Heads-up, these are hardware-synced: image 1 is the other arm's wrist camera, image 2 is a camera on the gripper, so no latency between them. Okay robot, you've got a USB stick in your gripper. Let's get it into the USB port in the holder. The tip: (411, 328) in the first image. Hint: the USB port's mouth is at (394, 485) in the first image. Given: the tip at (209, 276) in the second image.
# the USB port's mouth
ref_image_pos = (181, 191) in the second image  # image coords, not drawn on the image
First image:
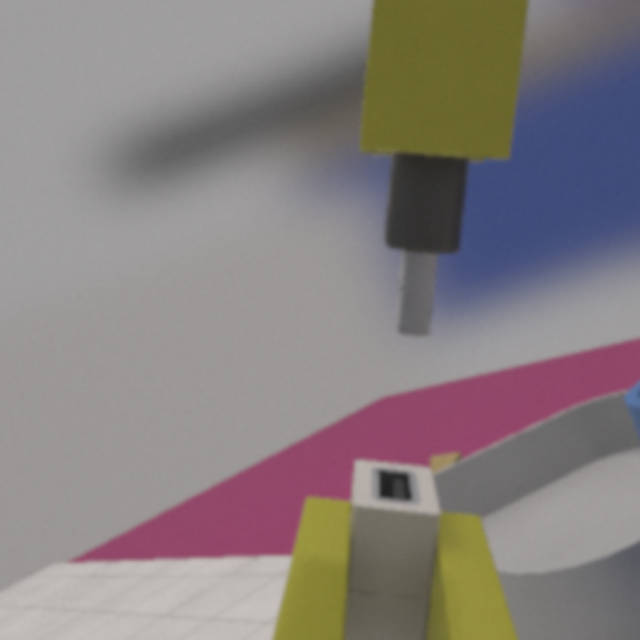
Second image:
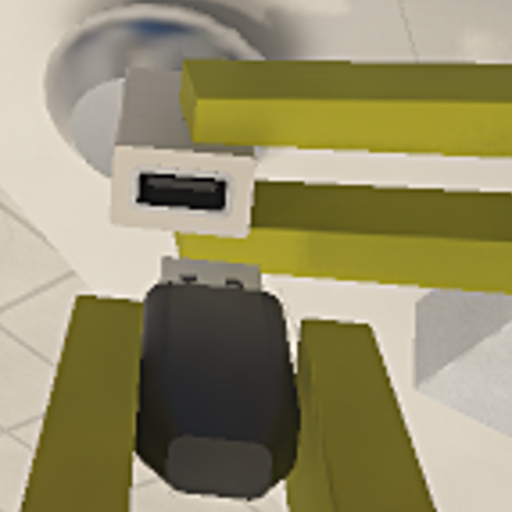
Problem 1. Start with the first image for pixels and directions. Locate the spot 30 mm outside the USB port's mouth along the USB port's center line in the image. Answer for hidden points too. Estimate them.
(414, 294)

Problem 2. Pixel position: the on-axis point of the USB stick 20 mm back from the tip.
(425, 191)

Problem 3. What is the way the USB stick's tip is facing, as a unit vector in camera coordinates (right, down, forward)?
[-0.08, 0.98, 0.16]

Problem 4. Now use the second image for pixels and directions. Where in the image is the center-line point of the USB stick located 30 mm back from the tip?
(215, 411)

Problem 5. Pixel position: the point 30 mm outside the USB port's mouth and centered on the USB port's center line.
(180, 289)

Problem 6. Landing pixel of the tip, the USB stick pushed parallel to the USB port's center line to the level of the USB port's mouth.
(206, 195)

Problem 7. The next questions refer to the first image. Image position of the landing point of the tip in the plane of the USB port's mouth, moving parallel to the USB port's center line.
(394, 493)

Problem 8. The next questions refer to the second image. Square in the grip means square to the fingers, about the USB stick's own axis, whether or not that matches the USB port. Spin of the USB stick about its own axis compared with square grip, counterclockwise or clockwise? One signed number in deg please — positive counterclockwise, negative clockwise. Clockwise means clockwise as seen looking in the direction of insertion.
0

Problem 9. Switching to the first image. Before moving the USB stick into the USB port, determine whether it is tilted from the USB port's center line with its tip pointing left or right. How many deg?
0°
